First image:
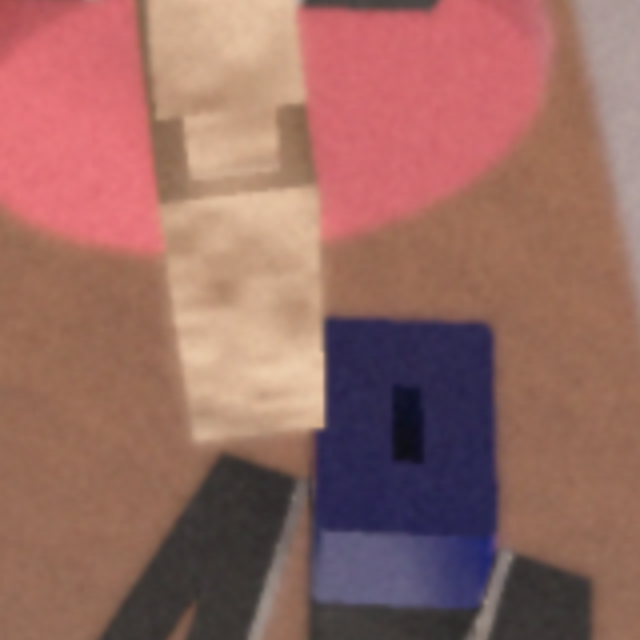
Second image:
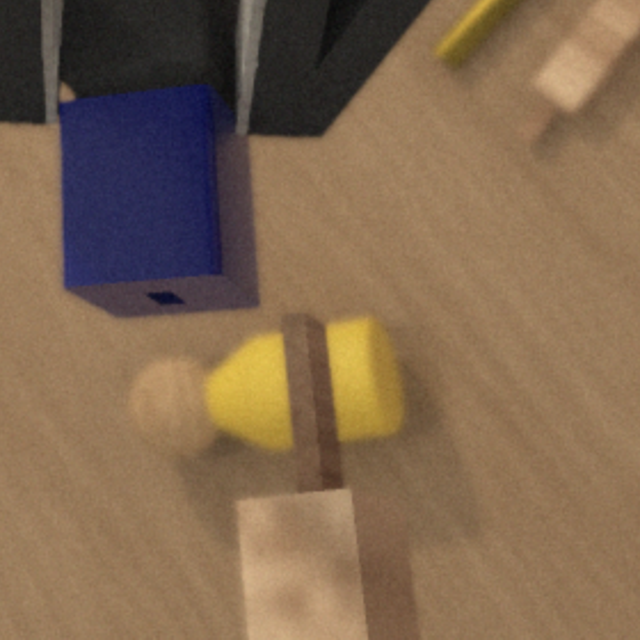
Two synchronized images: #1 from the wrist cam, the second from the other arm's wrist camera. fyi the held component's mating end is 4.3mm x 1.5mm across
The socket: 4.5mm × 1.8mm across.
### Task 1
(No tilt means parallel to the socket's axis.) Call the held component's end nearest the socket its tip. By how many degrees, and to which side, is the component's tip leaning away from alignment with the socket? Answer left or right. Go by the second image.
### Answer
1.6 degrees, left
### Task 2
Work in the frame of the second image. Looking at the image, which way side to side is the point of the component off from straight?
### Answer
Left
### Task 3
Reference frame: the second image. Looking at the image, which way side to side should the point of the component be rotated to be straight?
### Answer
Right
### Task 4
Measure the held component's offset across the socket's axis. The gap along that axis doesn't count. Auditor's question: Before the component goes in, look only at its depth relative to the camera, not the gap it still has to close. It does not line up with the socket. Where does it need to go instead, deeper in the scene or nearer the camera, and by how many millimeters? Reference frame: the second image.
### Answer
Deeper in the scene, 1.7 mm
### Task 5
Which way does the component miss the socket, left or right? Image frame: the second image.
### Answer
right
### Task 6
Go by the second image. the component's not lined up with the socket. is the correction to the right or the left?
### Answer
to the left
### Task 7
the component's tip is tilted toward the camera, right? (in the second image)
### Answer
no
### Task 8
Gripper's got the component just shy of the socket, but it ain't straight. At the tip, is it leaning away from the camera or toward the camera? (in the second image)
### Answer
Away
